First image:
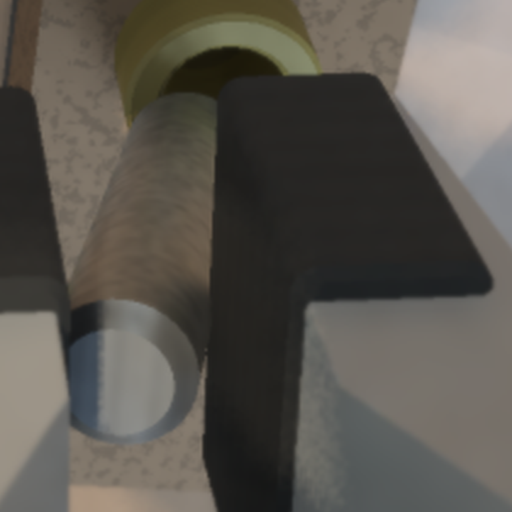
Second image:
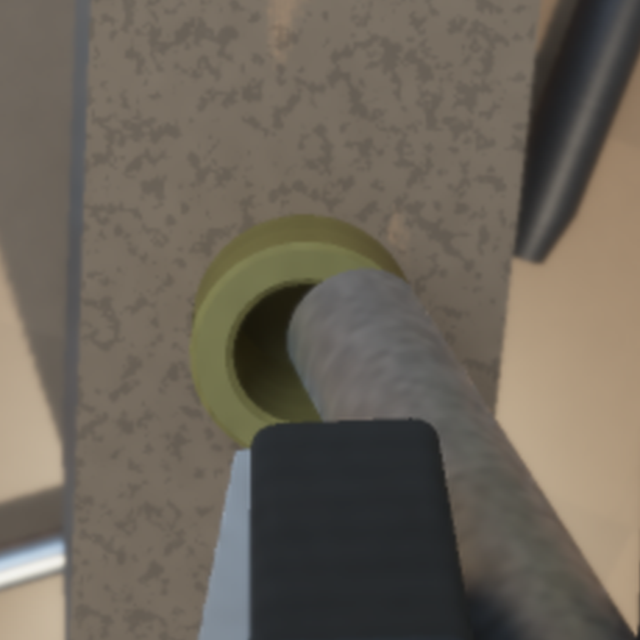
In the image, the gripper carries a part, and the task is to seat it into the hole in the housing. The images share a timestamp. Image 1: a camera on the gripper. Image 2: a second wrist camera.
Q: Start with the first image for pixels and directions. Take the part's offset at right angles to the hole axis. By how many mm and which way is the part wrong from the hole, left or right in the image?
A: 3.2 mm left
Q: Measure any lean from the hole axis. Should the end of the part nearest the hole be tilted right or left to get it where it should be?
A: left
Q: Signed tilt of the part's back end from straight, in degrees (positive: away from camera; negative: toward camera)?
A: -17°
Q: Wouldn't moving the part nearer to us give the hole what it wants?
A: Yes
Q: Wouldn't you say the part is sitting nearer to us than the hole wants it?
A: No
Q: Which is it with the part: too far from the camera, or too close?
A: Too far from the camera, 1.6 mm.
